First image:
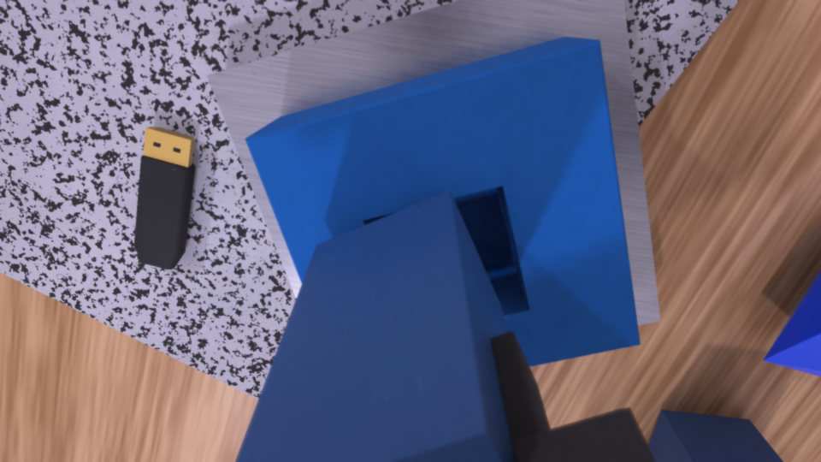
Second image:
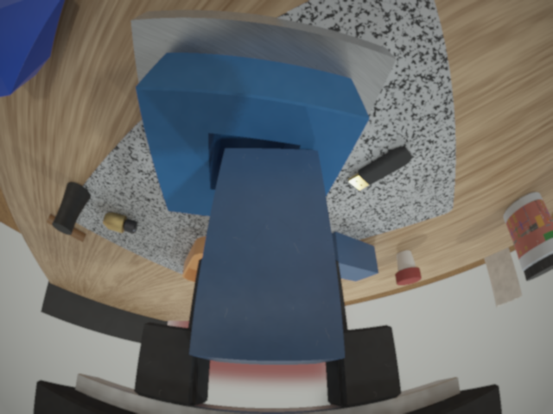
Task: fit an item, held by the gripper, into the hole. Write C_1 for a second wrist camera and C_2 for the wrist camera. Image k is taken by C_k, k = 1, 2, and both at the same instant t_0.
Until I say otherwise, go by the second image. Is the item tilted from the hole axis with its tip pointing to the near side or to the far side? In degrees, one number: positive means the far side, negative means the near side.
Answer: 5

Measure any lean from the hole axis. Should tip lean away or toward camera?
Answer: toward

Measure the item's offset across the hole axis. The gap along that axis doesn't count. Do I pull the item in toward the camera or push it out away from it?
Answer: Pull it in toward the camera, 2.2 mm.

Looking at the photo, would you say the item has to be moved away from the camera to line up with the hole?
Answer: No

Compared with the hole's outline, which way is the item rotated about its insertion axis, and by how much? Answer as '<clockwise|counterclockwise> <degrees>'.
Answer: counterclockwise 9

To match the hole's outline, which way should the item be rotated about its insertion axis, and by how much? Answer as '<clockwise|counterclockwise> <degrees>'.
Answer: clockwise 9
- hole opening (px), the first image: [448, 266]
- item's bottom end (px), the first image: [411, 276]
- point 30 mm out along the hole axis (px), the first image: [454, 334]
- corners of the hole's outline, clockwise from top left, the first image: [362, 220], [502, 185], [530, 310], [401, 337]
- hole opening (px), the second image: [249, 169]
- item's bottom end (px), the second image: [270, 181]
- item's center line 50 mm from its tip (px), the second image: [268, 304]
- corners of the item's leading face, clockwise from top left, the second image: [225, 148], [317, 150], [306, 207], [233, 205]
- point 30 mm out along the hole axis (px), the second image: [243, 235]
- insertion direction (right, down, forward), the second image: [0.02, -0.82, 0.57]
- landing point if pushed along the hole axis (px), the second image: [271, 174]
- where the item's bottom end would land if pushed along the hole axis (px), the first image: [412, 269]
